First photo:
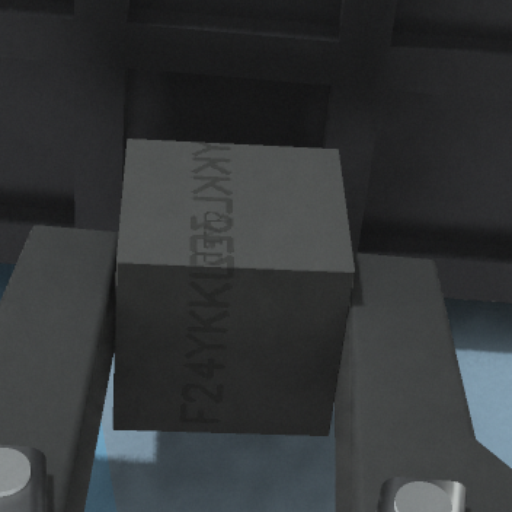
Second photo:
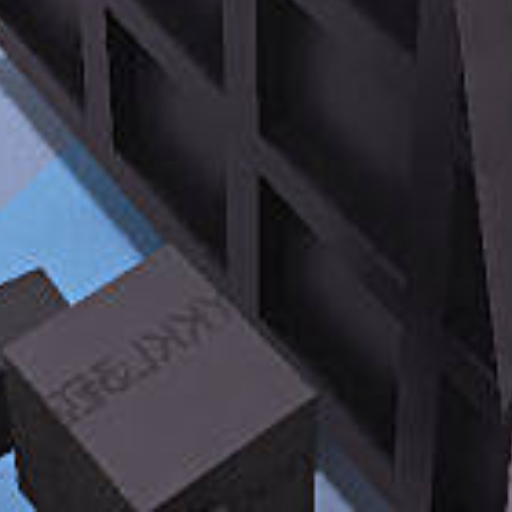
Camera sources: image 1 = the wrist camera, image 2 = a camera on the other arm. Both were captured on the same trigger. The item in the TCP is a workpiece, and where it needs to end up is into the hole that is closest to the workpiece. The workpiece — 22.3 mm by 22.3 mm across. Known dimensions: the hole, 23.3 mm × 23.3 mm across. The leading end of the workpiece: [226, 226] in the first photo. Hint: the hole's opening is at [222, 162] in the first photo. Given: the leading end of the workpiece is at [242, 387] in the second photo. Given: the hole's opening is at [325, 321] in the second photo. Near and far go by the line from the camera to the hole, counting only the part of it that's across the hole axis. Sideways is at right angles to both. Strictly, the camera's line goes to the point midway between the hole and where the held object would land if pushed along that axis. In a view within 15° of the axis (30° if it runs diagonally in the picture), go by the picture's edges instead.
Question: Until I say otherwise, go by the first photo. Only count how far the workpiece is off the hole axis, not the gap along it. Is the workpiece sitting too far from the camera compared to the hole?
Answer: Yes
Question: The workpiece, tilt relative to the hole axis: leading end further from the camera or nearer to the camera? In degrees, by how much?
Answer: 0°
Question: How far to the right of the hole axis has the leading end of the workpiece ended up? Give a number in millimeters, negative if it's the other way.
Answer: 1.0
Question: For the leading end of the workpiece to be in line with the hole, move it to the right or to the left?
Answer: left
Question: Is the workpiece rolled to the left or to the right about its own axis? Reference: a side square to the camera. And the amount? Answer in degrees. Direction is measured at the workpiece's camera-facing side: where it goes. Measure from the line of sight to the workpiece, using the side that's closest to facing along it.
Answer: right, 4°
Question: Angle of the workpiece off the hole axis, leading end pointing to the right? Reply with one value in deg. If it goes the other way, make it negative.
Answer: -3
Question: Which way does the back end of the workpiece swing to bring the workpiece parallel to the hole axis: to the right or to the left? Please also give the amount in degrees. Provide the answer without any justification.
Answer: left, 3°
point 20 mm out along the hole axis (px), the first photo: [213, 272]
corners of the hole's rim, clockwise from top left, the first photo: [124, 67], [333, 85], [311, 248], [120, 233]
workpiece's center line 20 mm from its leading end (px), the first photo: [228, 352]
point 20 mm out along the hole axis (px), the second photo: [161, 419]
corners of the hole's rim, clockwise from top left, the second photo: [257, 170], [401, 326], [394, 473], [258, 316]
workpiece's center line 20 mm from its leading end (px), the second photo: [78, 500]
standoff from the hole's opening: 11.0 mm
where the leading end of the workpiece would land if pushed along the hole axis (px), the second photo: [331, 333]
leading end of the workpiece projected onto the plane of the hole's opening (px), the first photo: [231, 169]
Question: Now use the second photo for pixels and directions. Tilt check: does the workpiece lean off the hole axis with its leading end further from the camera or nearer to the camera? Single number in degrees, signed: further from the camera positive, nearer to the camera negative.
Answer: 2
